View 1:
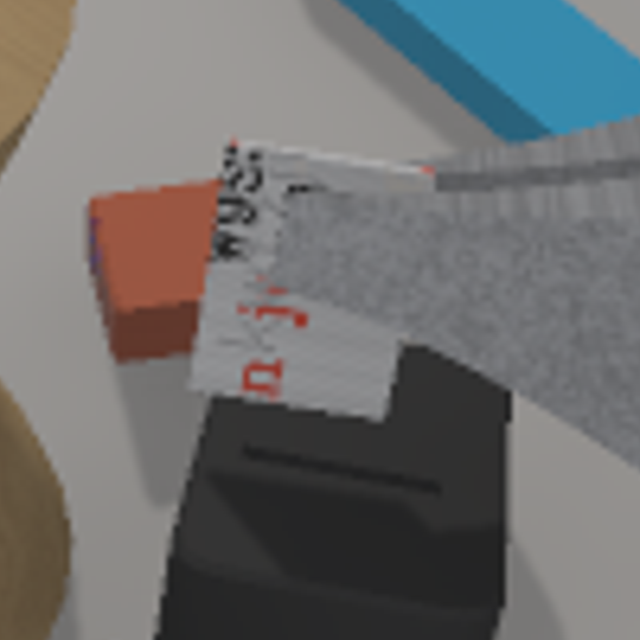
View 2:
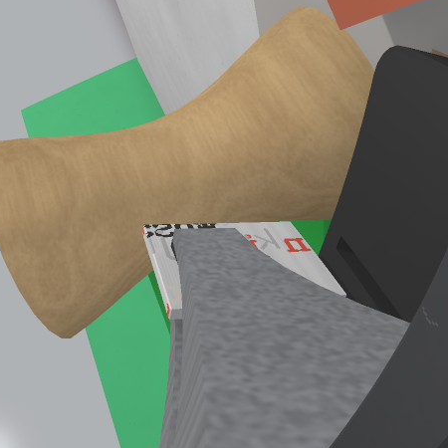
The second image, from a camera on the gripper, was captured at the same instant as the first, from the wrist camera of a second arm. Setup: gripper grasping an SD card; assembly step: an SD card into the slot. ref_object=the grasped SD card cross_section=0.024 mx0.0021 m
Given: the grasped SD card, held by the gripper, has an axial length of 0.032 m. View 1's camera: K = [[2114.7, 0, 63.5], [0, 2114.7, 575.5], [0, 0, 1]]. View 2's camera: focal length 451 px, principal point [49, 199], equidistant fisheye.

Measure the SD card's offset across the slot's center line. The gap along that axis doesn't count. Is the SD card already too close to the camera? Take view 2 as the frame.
No

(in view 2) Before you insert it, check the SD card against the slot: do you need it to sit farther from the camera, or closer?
Closer

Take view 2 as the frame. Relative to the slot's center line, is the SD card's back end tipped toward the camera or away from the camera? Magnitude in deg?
0 deg

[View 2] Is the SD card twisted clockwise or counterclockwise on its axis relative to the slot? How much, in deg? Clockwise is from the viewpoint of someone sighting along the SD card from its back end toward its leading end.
Counterclockwise, 3 deg

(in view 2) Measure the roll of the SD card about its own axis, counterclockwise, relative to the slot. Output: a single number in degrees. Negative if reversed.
+3

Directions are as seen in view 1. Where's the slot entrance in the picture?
[340, 469]

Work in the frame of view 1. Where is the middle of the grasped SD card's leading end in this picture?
[286, 401]

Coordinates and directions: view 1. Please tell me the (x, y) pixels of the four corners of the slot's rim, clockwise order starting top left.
[242, 445], [441, 482], [440, 495], [239, 457]

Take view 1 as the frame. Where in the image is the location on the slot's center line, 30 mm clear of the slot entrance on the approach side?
[386, 248]

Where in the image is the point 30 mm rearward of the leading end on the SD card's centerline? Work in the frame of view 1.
[328, 172]

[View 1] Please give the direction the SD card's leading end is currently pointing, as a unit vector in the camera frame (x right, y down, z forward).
[-0.10, 0.83, 0.55]

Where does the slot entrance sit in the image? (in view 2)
[368, 282]

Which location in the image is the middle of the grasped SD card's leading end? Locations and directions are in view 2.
[315, 258]

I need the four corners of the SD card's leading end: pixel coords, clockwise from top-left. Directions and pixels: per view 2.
[290, 221], [347, 294], [343, 303], [288, 230]

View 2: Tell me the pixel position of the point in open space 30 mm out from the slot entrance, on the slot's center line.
[225, 295]

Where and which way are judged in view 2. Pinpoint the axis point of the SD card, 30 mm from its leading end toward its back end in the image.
[166, 266]

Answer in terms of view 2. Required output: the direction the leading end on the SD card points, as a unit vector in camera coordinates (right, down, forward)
[1.00, -0.01, -0.01]

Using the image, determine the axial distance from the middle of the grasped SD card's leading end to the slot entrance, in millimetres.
8.1 mm

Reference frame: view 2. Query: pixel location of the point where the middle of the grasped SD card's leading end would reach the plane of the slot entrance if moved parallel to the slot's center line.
[347, 256]

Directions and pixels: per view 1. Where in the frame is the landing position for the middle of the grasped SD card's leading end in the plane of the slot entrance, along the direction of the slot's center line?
[275, 458]
